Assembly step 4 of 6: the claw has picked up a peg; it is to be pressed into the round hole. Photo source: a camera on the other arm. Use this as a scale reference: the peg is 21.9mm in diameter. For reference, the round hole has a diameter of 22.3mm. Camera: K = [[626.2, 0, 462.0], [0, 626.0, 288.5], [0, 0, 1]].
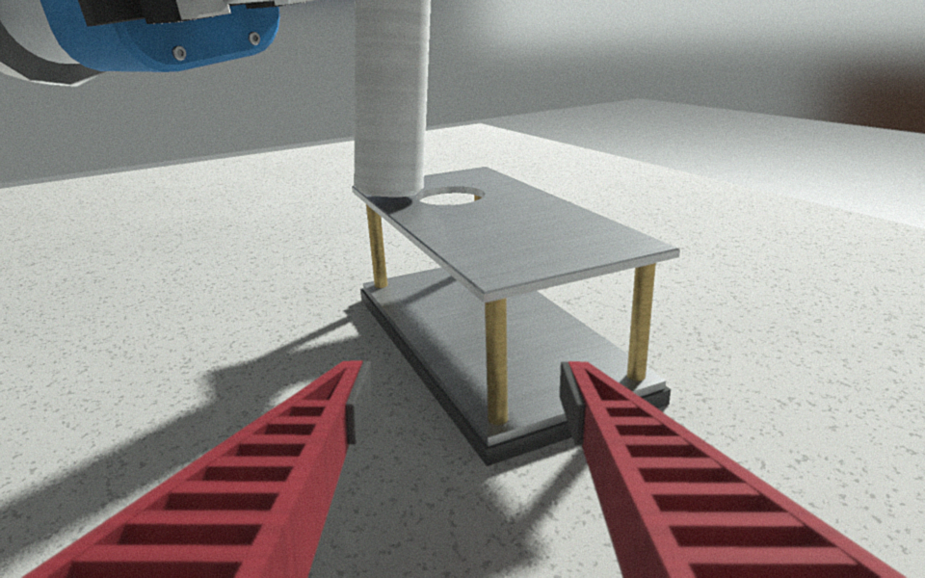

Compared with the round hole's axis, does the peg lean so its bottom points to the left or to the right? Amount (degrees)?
Left, 6 deg
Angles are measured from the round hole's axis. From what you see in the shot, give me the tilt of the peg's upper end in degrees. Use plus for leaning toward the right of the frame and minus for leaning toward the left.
6°
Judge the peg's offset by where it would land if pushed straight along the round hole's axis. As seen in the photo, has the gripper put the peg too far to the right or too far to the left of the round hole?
It has put it too far to the left.
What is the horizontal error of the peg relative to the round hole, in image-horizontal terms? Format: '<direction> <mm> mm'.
left 19.8 mm
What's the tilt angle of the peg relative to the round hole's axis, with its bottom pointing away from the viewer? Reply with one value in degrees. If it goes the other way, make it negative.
-6
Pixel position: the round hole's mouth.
(450, 195)
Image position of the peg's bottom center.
(388, 192)
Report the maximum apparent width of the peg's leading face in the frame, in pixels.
56 px
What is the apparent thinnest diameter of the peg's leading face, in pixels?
9 px
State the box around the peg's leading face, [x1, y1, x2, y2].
[360, 188, 416, 196]
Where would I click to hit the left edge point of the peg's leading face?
(360, 190)
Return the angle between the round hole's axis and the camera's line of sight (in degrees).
75 deg
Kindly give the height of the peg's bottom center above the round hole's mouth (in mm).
2.8 mm
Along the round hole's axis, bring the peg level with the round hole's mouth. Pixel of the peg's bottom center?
(389, 200)
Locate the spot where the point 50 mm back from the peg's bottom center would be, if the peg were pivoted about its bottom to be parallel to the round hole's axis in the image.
(373, 21)
